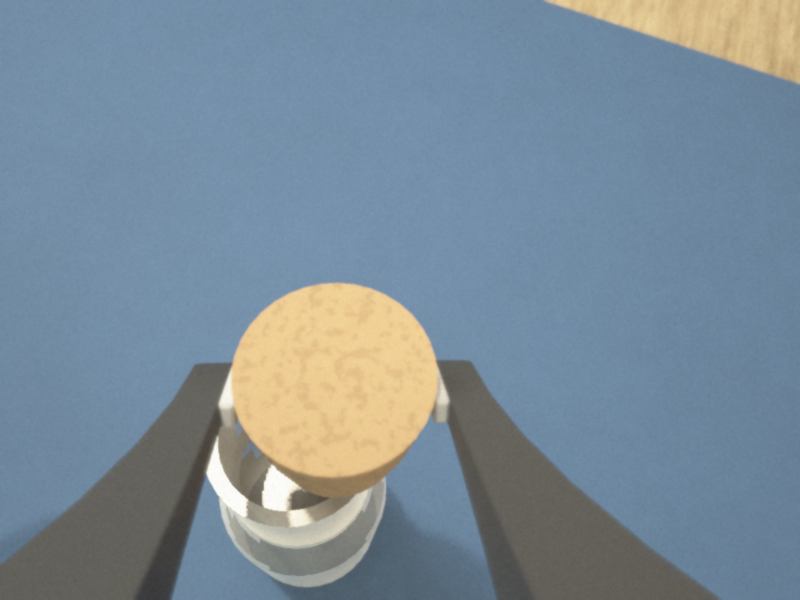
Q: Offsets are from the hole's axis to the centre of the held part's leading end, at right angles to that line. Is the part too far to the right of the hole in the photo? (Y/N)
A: Y
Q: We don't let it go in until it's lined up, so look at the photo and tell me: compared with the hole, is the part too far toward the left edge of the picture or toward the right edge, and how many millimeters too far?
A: Toward the right edge, 9 mm
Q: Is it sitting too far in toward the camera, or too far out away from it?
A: Too far in toward the camera
